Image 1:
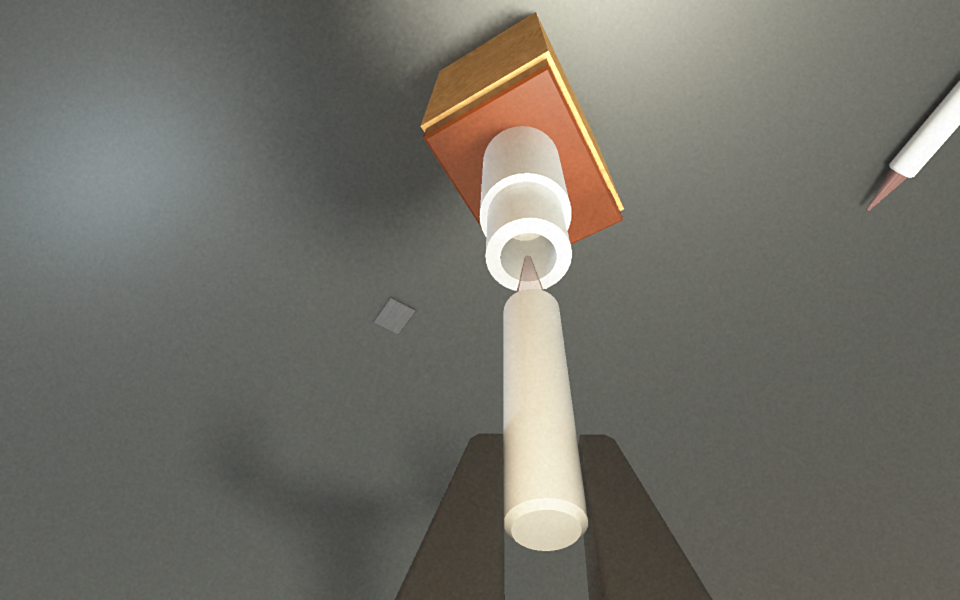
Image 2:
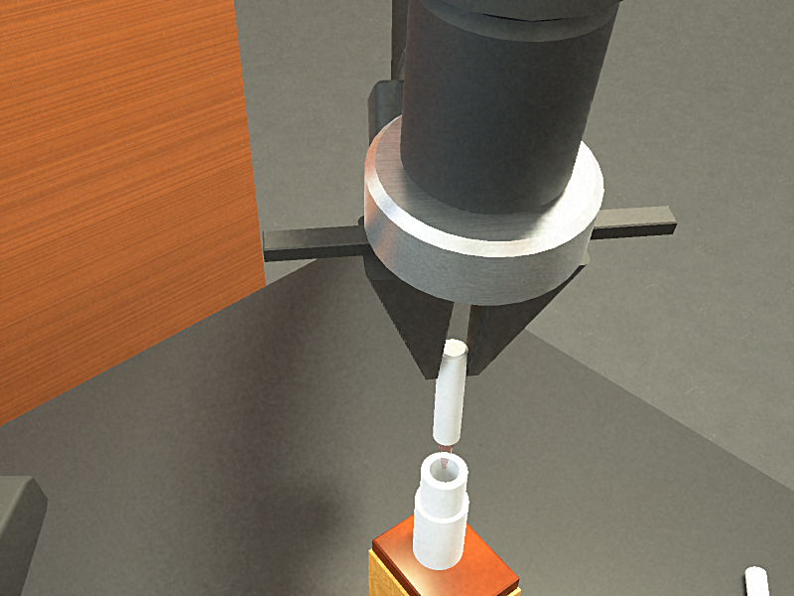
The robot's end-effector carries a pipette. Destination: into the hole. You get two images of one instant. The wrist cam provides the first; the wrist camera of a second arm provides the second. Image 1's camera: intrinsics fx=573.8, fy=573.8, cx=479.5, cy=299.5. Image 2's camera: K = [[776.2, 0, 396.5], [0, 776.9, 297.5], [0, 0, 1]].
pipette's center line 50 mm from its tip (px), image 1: (538, 415)
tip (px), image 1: (527, 258)
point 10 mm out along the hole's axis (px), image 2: (445, 455)
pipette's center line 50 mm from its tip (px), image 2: (450, 386)
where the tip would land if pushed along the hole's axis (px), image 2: (443, 469)
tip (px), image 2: (443, 467)
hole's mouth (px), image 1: (528, 257)
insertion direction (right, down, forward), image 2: [-0.02, 0.78, 0.63]
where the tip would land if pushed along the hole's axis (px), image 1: (527, 255)
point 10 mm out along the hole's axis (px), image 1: (530, 280)
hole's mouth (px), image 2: (444, 470)
